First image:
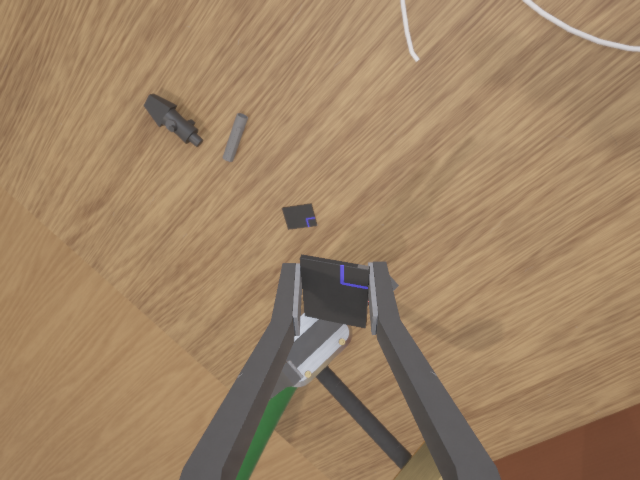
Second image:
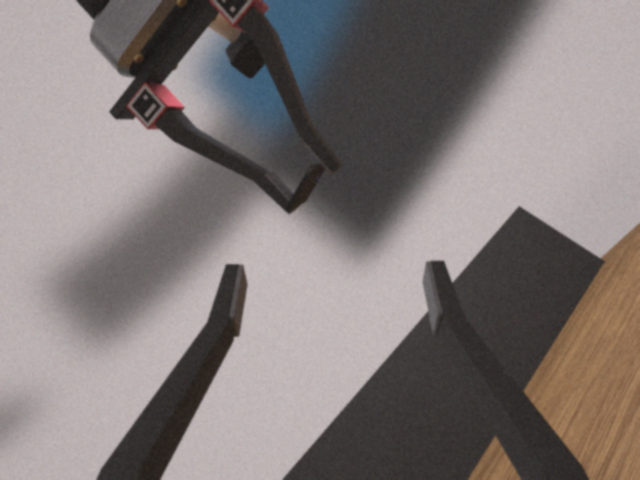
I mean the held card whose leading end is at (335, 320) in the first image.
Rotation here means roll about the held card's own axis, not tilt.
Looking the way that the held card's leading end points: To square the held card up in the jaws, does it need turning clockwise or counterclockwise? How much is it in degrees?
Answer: counterclockwise, 15.0°
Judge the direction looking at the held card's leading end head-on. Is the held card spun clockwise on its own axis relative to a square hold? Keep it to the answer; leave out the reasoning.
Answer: no
